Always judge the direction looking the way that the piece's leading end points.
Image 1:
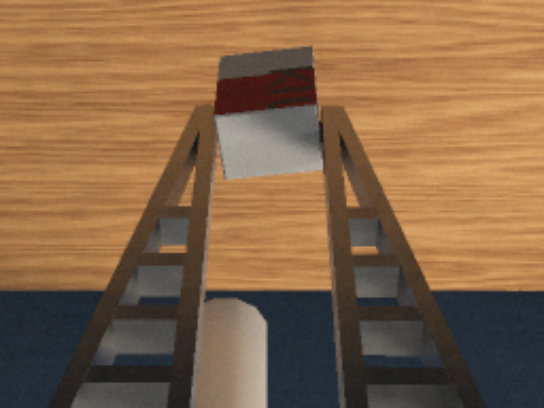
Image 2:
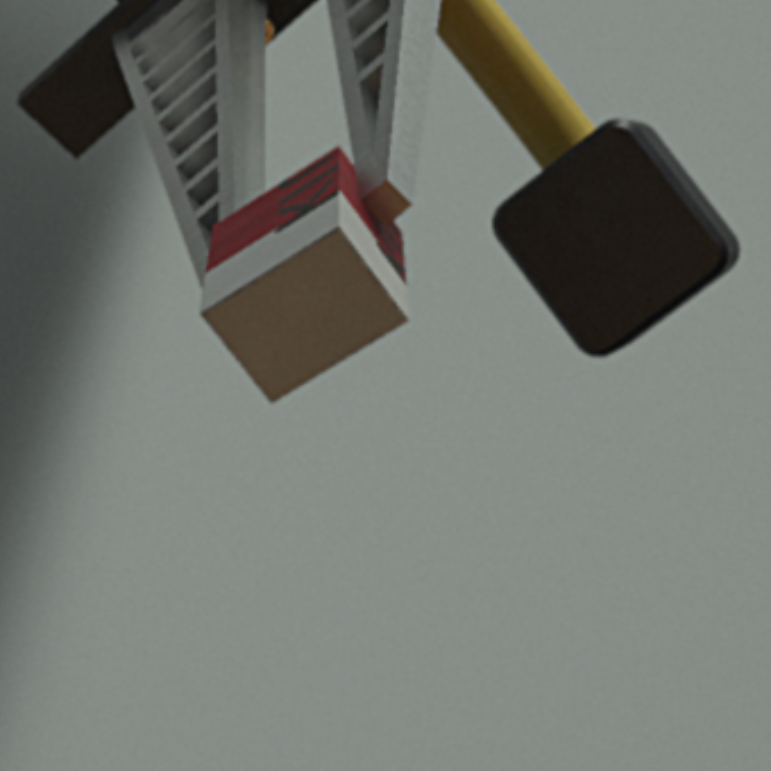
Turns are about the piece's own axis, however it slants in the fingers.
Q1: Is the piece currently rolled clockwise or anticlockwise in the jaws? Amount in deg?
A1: anticlockwise, 7°

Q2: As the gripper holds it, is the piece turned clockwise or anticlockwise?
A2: anticlockwise
